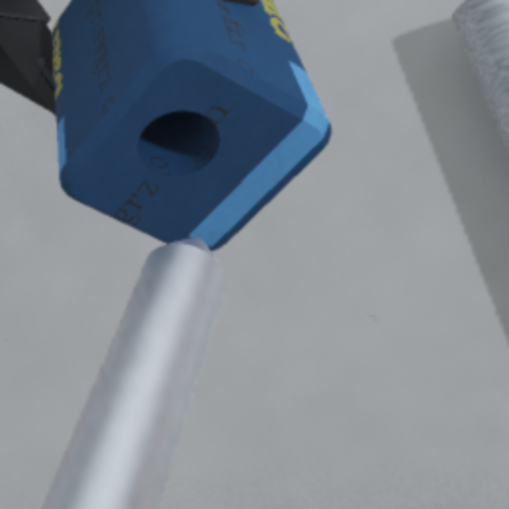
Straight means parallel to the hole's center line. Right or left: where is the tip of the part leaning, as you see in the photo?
right

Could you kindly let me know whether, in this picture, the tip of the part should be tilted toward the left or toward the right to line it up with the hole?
The tip should be tilted toward the left.

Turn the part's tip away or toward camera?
toward

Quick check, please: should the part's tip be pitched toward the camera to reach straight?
Yes

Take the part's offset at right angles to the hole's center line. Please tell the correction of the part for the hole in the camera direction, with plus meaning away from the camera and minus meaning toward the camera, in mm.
-10 mm

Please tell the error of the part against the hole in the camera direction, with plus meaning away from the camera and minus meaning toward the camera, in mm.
+10 mm

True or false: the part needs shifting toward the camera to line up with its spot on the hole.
True
